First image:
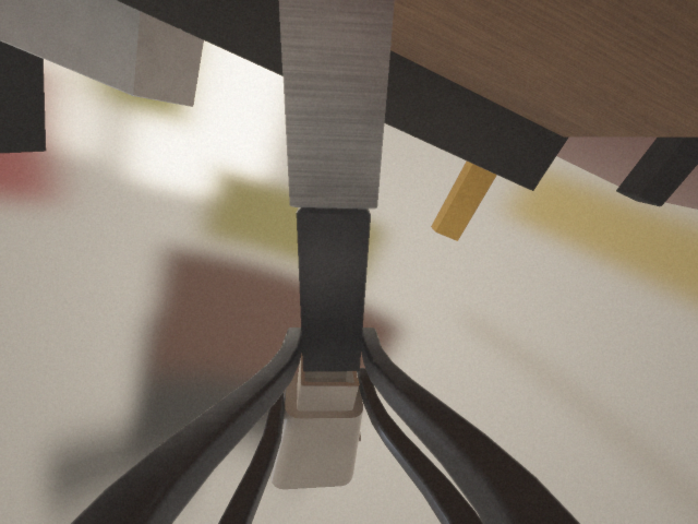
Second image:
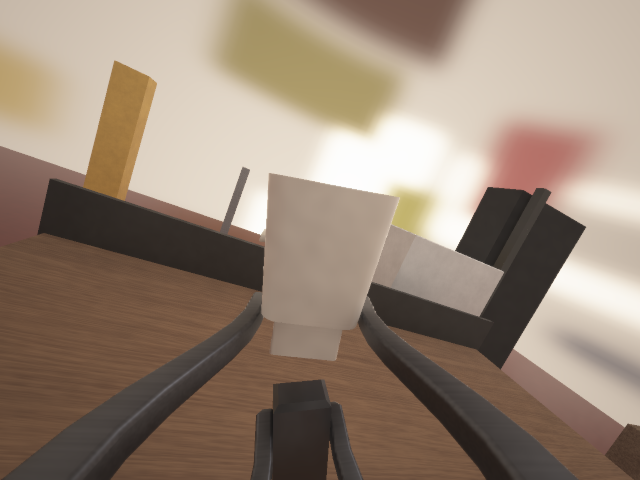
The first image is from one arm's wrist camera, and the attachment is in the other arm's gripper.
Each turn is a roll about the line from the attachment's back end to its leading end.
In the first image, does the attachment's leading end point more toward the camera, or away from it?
Toward
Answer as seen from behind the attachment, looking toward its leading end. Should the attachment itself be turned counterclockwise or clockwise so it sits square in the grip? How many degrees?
Clockwise, 4 degrees
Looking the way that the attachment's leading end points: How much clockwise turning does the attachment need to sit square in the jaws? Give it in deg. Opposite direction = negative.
4
